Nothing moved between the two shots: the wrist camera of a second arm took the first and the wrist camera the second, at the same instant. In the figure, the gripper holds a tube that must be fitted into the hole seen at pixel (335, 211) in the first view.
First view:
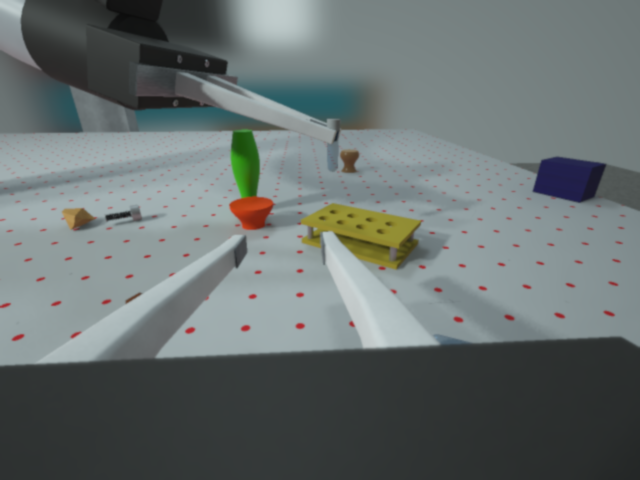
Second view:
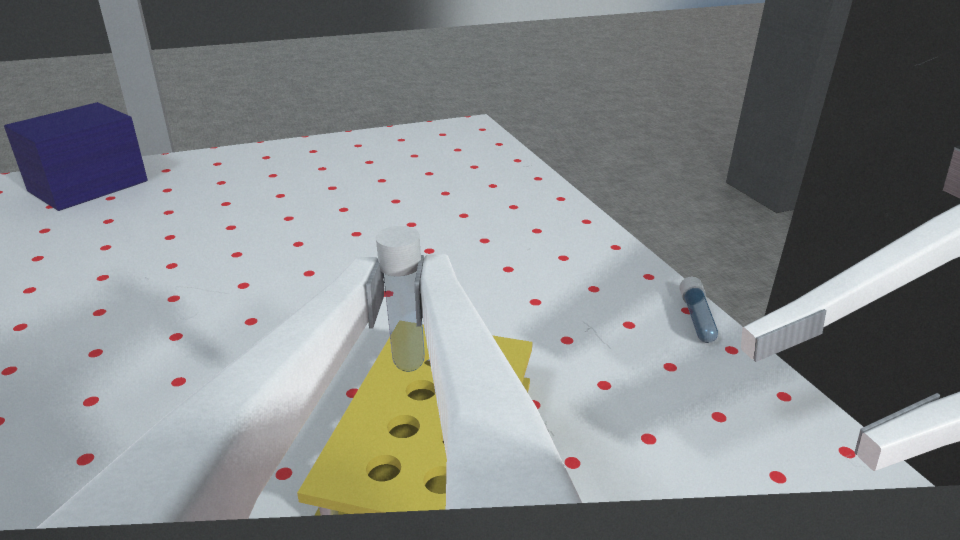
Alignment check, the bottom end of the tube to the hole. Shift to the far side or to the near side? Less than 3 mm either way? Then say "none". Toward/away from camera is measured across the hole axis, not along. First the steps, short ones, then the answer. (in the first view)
The first view: leading end at (332, 171), hole at (335, 211)
The second view: leading end at (409, 367), hole at (383, 467)
Let g be the gap along the axis, d the offset away from the first view's camera, and s the offset to the right in the first view
s ≈ -2.5 mm
In the first view it looks 31.4 mm out along the axis: 0.94 g + 0.35 d = 31.4
In the second view it looks 8.5 mm across the axis (right is positive): -0.99 d - 0.11 s = 8.5
Solving: g = 36.5 mm, d = -8.3 mm
Answer: Far side
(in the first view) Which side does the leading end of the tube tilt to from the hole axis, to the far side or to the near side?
Near side
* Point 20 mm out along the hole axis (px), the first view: (335, 189)
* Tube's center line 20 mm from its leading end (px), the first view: (333, 145)
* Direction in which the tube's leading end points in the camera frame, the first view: [-0.01, 0.92, 0.40]
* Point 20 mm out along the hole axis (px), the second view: (379, 415)
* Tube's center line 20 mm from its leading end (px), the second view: (403, 303)
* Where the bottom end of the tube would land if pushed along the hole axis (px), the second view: (414, 468)
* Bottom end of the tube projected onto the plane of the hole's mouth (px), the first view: (332, 215)
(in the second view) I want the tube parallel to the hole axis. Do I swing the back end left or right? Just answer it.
Right
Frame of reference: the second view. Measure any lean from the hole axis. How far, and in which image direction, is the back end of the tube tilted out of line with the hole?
2° to the left
